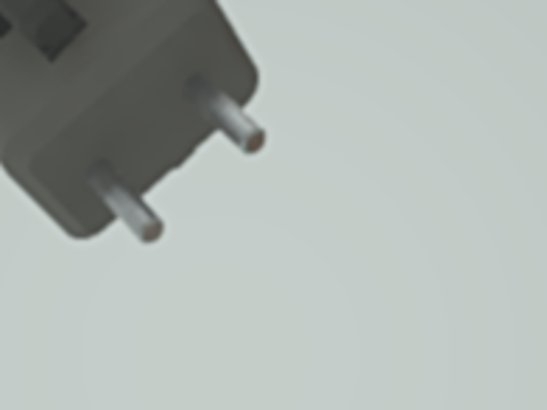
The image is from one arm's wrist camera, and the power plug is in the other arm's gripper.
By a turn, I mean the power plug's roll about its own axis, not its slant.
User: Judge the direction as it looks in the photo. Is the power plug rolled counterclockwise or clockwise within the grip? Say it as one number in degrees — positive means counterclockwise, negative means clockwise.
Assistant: -7

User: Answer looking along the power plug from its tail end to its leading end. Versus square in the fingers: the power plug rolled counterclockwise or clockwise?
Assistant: Counterclockwise

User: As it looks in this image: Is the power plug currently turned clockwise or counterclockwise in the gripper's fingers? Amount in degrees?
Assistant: Clockwise, 7°

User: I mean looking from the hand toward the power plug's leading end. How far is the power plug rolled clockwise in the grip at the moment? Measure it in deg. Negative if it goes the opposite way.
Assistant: -7
